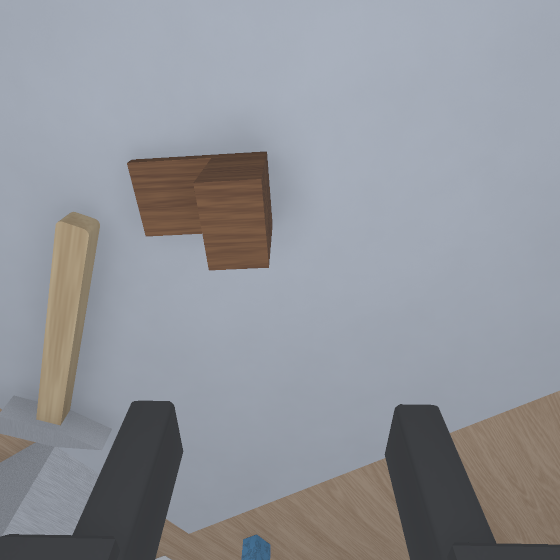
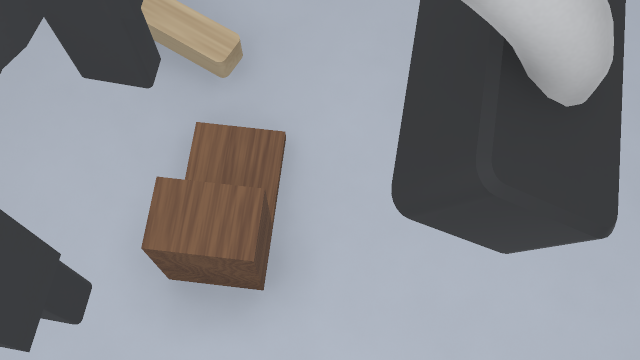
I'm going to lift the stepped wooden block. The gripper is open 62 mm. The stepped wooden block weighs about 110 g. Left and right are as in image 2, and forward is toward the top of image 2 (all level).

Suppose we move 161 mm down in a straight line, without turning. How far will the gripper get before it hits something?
About 133 mm
